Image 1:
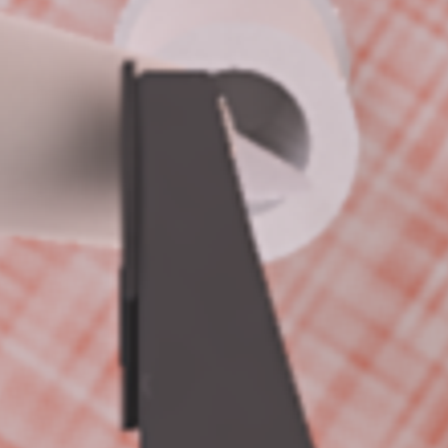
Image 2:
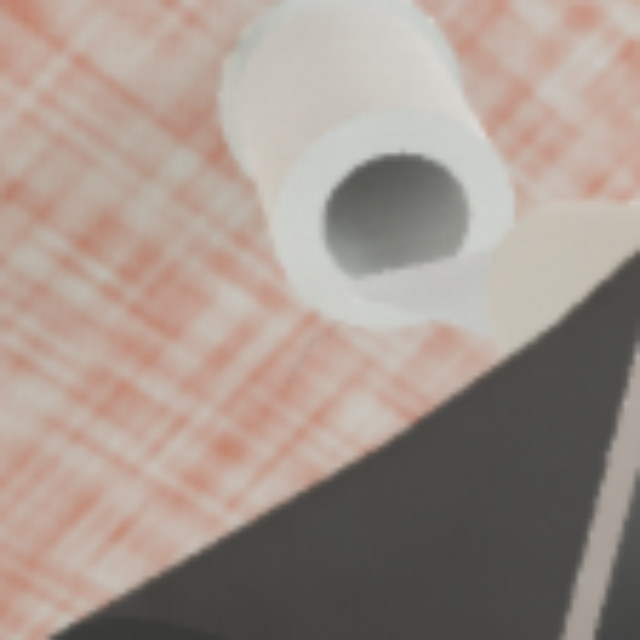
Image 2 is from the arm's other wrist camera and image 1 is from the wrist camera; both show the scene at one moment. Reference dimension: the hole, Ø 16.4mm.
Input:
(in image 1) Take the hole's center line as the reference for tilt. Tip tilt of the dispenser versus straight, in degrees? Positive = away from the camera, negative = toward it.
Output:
+24°
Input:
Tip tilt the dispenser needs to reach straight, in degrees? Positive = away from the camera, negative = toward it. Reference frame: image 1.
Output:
-24°
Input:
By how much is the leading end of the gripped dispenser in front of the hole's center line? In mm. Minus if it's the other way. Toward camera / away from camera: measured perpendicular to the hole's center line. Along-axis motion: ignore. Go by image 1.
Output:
-4.6
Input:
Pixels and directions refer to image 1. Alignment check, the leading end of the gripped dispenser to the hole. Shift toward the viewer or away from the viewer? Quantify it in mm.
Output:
toward, 4.6 mm
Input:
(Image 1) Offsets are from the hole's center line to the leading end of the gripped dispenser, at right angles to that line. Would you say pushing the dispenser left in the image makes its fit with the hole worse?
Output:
No
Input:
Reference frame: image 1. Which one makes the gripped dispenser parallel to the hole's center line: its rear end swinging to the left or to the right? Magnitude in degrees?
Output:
right, 22 deg
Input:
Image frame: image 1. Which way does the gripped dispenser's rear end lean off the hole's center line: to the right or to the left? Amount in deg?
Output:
left, 22 deg
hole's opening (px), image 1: [236, 143]
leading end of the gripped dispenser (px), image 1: [302, 184]
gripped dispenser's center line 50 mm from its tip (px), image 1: [83, 140]
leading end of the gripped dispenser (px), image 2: [357, 288]
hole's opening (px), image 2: [396, 221]
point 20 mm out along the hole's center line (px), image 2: [433, 303]
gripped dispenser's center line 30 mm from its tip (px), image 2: [519, 292]
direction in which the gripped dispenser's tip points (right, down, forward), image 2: [-0.66, 0.02, 0.75]
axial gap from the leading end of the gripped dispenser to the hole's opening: 2.9 mm
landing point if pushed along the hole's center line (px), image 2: [353, 276]
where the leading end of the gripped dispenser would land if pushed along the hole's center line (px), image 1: [300, 177]
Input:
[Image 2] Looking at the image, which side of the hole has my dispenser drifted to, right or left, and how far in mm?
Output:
Left, 6.6 mm
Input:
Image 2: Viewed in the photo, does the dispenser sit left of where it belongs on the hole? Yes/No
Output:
Yes
